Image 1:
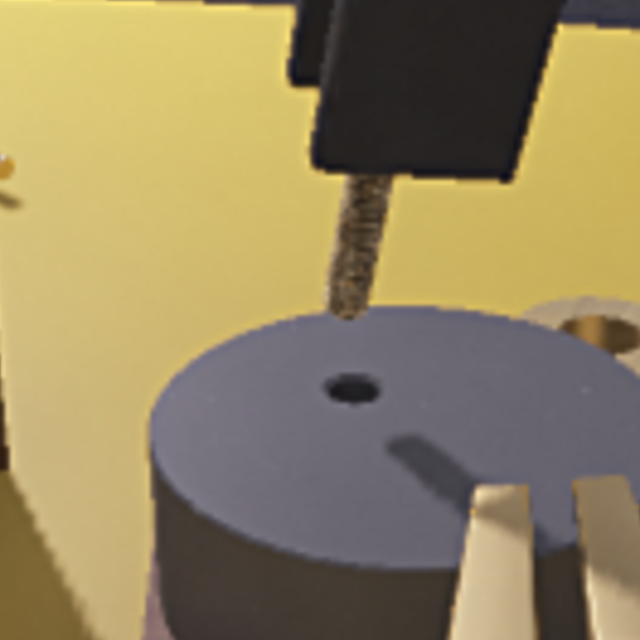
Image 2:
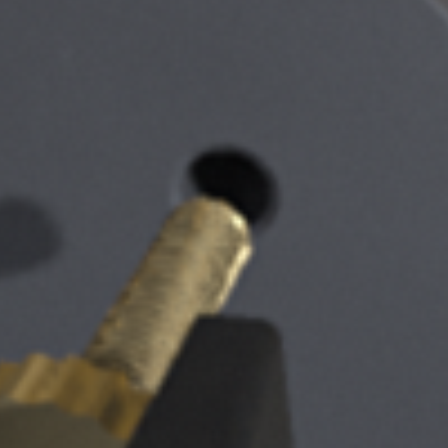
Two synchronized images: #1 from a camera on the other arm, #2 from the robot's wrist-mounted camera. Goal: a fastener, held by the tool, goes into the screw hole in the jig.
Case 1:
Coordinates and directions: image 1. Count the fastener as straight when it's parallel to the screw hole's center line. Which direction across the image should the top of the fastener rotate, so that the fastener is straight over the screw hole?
Left
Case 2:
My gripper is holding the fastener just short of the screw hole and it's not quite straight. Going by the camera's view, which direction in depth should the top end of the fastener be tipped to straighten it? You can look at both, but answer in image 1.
Away from the camera
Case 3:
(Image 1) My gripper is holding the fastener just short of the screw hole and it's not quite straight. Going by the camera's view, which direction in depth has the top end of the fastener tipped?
Toward the camera
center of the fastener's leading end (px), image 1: x=344, y=306
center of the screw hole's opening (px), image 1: x=354, y=388
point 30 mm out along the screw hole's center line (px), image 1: x=356, y=167
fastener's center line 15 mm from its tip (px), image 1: x=364, y=204
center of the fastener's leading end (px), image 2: x=208, y=234
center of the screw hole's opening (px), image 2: x=224, y=194
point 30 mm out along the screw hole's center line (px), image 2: x=182, y=362
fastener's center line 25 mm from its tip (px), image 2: x=97, y=427
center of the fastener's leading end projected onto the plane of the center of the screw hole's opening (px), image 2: x=223, y=177
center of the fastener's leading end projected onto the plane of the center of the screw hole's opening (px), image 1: x=344, y=389
